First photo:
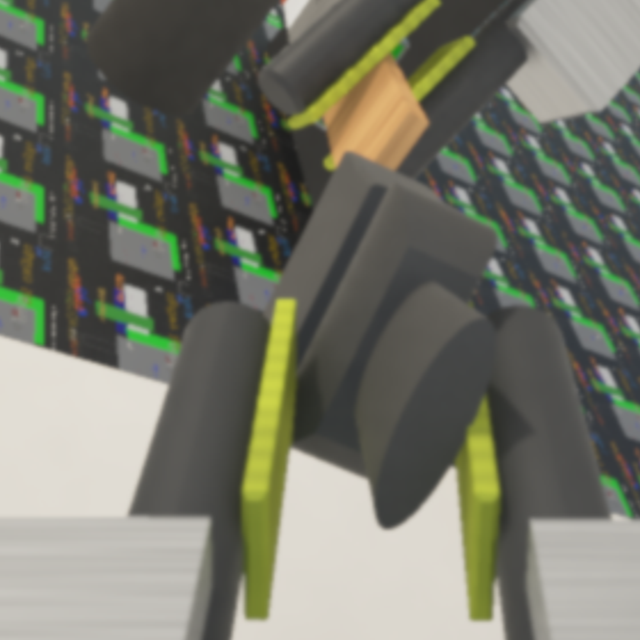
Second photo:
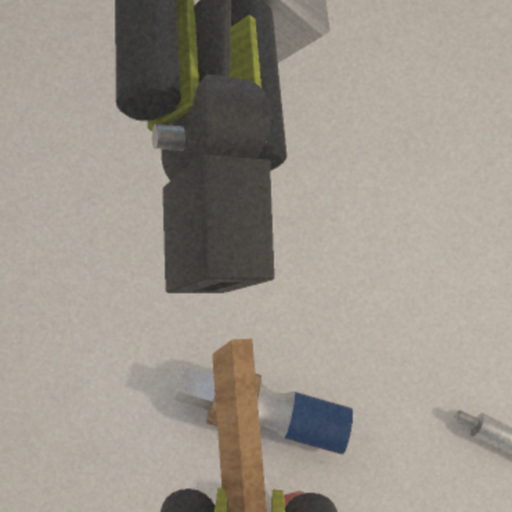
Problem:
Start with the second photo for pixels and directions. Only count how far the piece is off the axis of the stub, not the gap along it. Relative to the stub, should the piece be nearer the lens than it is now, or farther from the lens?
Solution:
Nearer

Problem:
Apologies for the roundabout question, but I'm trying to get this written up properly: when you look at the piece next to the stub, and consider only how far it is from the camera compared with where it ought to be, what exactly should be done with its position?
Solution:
Move it closer to the camera

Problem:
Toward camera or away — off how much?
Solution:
8.7 mm away from the camera.

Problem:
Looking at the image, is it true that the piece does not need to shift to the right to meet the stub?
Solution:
No

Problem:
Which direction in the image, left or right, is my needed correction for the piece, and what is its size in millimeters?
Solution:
Right, 1.4 mm

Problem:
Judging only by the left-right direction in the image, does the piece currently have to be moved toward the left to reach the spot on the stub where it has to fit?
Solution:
No

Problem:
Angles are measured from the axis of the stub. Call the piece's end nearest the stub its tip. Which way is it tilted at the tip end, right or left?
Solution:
left

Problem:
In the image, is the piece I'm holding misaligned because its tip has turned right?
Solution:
No

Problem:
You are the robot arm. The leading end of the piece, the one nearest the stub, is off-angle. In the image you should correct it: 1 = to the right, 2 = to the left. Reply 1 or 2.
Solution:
1

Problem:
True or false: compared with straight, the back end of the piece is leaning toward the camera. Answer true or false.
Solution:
true
